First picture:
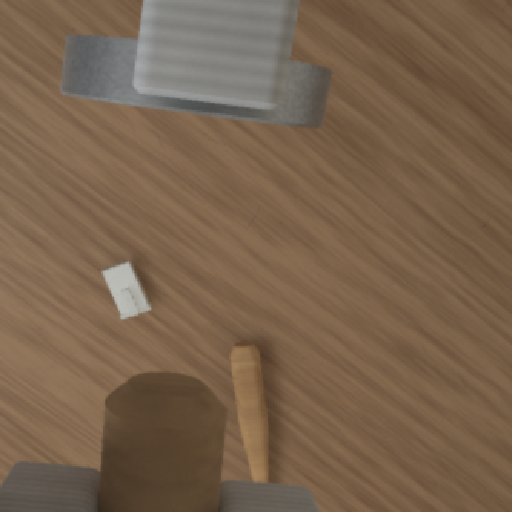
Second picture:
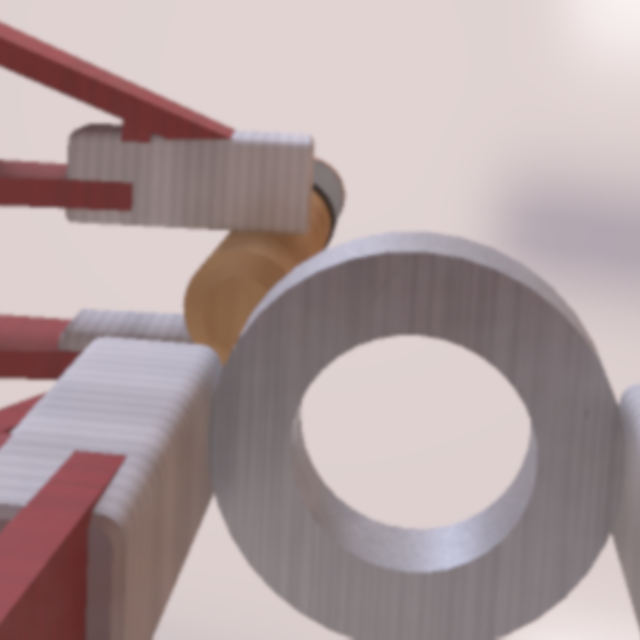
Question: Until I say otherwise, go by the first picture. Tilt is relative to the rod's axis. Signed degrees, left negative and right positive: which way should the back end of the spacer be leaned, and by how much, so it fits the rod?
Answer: -4.2°

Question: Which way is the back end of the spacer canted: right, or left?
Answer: It's canted right.

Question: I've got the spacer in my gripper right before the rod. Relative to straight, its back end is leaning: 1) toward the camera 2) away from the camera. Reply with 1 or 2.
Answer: 1

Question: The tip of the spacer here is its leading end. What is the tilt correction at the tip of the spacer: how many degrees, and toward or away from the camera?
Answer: 2.1° toward the camera

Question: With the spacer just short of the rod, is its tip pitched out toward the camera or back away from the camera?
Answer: Back away from the camera

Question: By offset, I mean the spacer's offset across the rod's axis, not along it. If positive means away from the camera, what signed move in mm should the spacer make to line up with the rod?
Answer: -15 mm
